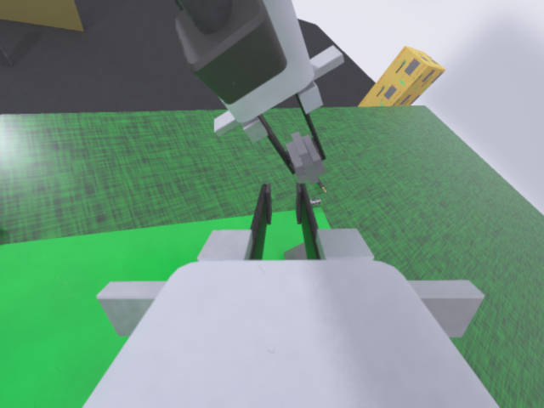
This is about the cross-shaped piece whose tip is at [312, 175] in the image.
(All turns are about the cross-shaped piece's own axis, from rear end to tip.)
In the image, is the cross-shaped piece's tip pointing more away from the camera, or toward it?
toward
